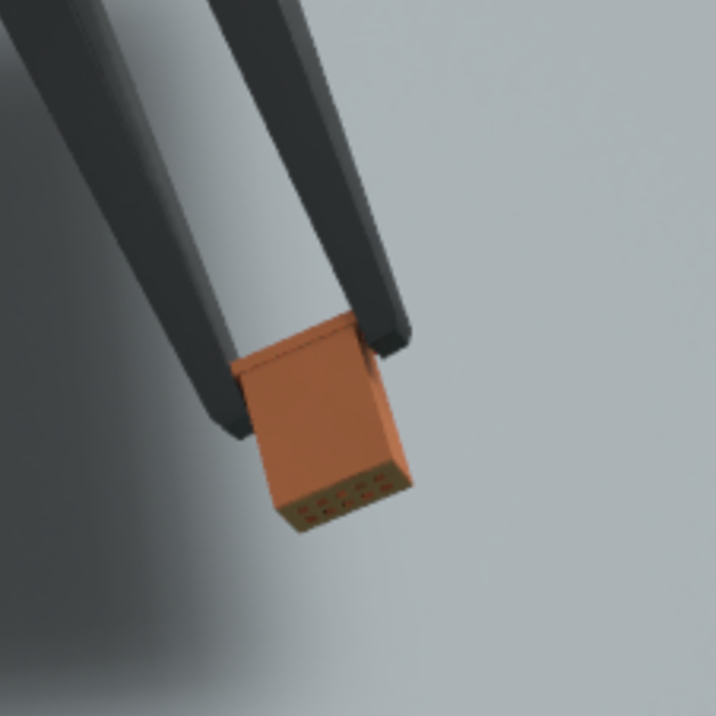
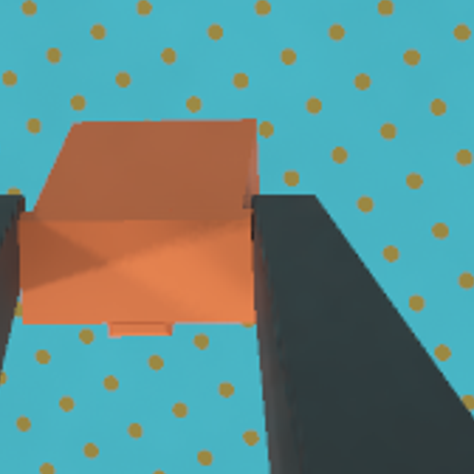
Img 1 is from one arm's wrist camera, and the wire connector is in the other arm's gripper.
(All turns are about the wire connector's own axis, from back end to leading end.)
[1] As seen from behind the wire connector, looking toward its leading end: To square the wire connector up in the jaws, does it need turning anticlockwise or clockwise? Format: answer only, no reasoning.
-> clockwise
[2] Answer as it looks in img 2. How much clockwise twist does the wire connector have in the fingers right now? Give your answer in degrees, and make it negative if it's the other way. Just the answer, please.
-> -3
